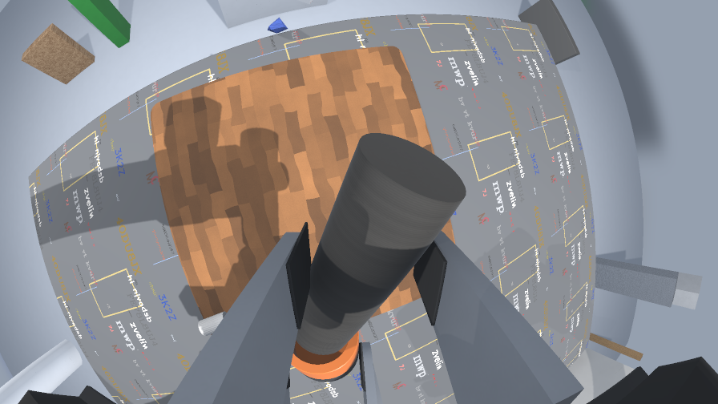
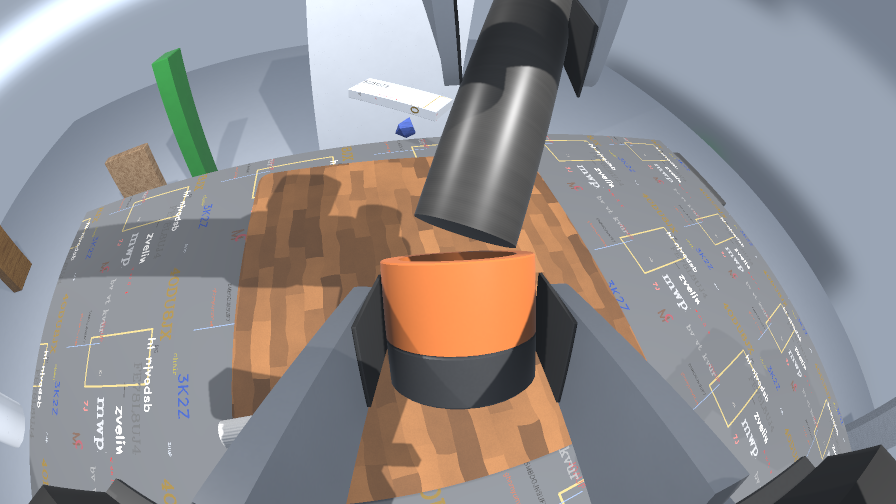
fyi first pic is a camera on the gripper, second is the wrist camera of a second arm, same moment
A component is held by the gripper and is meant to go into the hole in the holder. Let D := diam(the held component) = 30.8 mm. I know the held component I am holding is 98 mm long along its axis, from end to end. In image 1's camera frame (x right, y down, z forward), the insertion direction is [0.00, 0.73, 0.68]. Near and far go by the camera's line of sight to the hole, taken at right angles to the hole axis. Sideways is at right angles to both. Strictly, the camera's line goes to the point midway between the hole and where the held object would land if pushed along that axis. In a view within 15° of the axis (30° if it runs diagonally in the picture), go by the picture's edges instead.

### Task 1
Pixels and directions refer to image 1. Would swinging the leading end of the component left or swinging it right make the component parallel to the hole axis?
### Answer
right

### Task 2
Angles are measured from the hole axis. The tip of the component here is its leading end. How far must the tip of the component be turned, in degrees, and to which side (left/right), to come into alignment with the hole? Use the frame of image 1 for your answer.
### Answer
21 degrees, right

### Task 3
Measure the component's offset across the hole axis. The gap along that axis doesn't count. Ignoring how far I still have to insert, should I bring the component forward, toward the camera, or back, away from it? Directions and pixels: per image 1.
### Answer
I should bring it forward.
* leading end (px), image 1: (320, 327)
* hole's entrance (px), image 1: (317, 335)
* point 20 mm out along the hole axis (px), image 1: (311, 322)
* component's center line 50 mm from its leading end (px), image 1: (353, 273)
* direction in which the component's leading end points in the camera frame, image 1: [-0.35, 0.75, 0.56]
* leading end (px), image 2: (464, 231)
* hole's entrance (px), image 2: (457, 255)
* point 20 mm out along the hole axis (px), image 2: (453, 185)
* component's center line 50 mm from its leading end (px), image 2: (509, 87)
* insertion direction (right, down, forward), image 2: [0.05, 1.00, 0.05]
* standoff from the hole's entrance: 7 mm
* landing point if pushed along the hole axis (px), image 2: (465, 254)
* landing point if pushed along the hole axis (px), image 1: (322, 331)

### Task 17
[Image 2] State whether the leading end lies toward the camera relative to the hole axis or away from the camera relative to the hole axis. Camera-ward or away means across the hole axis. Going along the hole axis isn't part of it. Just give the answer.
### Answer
away

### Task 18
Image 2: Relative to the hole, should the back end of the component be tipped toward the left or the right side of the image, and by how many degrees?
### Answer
Toward the left side, 21 degrees

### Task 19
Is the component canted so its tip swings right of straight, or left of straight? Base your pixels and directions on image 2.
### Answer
Left
